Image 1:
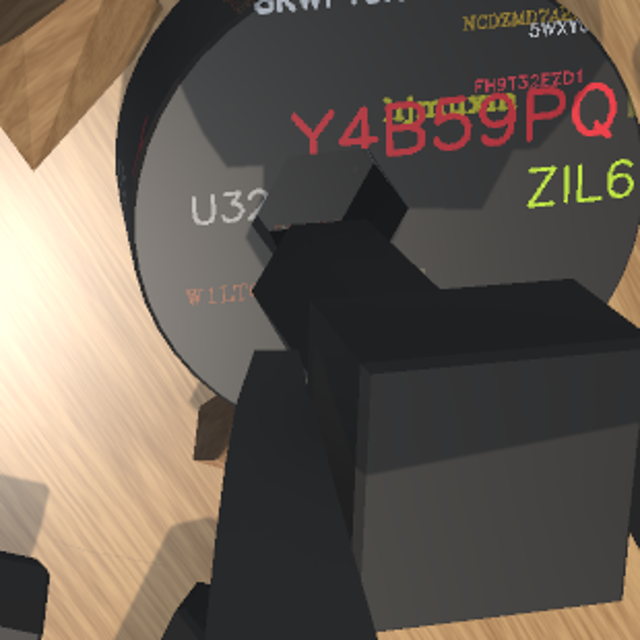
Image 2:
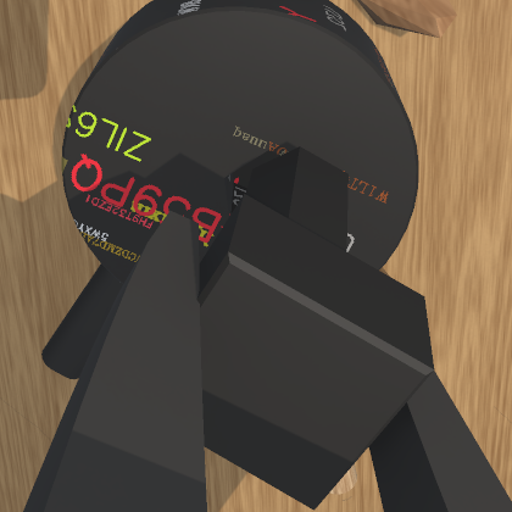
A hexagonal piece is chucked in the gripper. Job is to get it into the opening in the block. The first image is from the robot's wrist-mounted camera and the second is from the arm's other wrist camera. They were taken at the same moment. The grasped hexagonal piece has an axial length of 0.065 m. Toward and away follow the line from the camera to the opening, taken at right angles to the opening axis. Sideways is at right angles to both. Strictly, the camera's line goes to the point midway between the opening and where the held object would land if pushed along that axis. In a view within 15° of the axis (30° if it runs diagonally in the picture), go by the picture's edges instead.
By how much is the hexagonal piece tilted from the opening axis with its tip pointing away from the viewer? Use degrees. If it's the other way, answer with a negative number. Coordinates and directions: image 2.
+0.6
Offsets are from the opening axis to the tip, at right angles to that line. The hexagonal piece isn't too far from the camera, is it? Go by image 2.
No, it isn't.
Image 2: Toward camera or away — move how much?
6.0 mm away from the camera.
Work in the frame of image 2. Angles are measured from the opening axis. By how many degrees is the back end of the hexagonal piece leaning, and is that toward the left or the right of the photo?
6.4°, toward the left.
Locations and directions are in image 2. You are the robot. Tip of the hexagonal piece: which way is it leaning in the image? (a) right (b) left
a
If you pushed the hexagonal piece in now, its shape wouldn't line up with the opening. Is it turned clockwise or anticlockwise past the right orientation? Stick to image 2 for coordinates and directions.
It's turned clockwise past it.
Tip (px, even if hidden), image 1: [324, 282]
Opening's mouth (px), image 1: [330, 216]
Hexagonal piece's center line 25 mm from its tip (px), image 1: [378, 347]
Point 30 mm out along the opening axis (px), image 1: [376, 294]
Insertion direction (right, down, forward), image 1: [-0.07, -0.30, 0.95]
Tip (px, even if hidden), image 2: [300, 193]
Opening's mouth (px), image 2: [273, 198]
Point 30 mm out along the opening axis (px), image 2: [274, 268]
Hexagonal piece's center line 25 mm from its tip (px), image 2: [292, 251]
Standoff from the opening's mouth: 8.1 mm
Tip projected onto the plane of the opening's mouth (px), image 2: [299, 177]
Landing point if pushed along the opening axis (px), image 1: [313, 262]
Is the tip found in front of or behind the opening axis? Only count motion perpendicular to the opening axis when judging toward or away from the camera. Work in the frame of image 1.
Behind
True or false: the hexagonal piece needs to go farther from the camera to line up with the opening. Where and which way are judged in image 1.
False
